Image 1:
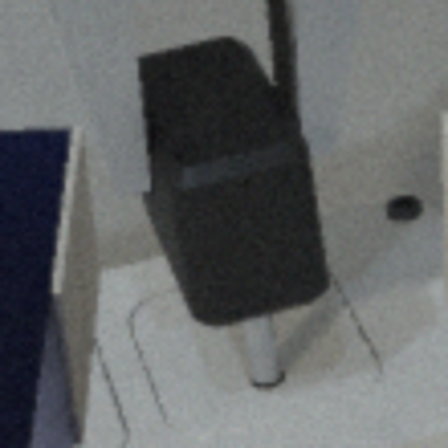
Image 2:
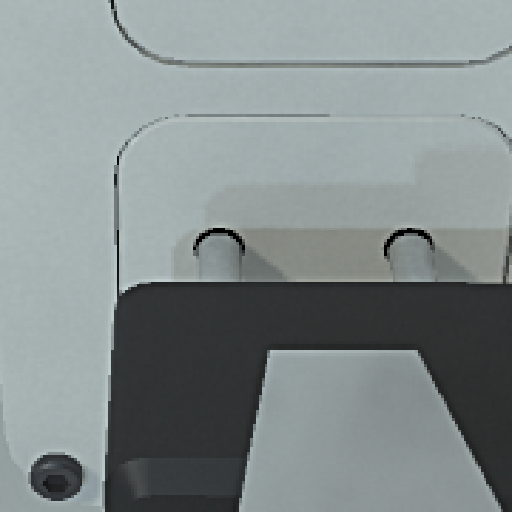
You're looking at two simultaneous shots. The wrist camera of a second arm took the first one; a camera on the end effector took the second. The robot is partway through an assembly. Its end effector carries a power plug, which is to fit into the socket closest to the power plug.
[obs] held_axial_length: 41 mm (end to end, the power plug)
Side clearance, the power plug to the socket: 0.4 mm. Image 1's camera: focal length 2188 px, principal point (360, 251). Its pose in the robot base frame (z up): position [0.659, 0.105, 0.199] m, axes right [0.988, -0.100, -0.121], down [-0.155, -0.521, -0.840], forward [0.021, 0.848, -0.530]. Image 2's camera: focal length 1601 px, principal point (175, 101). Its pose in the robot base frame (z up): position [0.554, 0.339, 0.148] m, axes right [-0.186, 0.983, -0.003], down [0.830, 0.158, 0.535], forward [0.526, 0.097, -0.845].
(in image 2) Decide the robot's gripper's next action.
It's lined up and straight, so push it straight in.
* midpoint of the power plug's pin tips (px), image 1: (251, 343)
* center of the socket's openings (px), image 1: (251, 343)
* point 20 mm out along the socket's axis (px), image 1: (231, 227)
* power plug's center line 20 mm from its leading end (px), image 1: (230, 227)
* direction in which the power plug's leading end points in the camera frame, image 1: [0.12, 0.84, 0.53]
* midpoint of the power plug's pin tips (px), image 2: (313, 248)
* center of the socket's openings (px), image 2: (313, 248)
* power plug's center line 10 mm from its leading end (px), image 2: (321, 313)
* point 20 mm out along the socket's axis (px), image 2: (329, 384)
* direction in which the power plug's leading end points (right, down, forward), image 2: [0.00, -0.54, 0.84]
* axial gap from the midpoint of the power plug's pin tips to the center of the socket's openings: 0.1 mm
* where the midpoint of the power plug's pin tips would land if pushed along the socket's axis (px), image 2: (313, 247)
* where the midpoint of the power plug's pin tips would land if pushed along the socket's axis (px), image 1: (251, 343)
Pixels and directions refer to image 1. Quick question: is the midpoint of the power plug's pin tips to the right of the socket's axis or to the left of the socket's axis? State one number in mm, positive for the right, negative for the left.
0.0
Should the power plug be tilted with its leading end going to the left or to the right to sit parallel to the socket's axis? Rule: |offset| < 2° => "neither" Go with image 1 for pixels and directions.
neither
